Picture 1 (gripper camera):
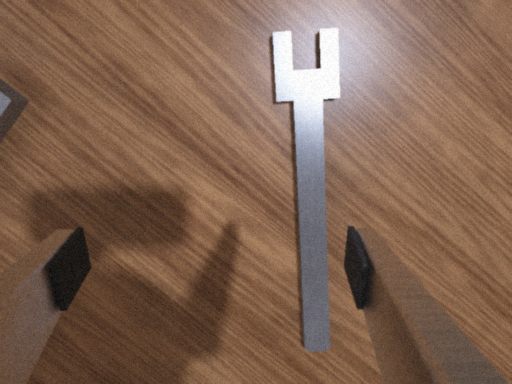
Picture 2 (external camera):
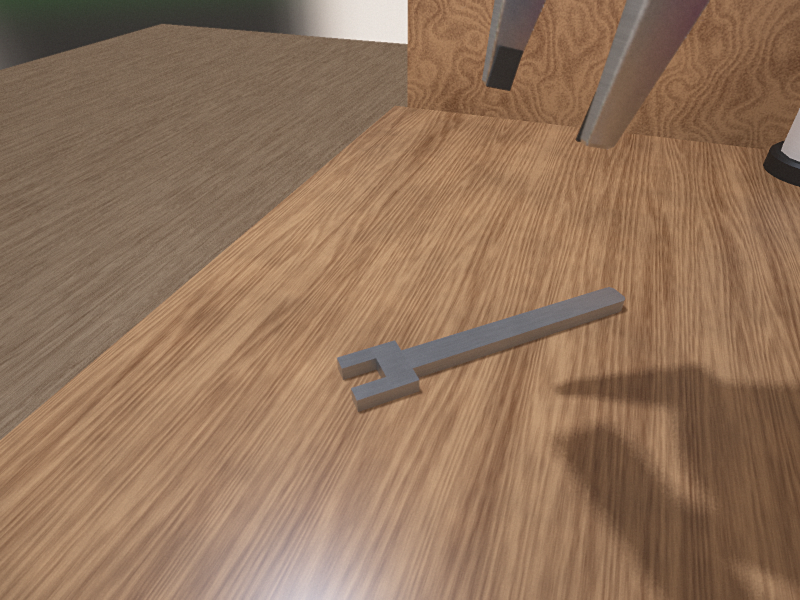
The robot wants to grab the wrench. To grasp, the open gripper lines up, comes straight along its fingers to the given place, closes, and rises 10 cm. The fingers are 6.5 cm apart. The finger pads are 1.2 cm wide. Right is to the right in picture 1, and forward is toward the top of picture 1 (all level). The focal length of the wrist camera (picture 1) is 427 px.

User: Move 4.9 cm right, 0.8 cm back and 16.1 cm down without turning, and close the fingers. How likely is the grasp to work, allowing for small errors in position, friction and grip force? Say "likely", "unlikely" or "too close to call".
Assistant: too close to call

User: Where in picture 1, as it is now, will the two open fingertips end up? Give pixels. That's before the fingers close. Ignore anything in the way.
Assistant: (265, 177) and (369, 177)

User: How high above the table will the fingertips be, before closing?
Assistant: 1.1 cm
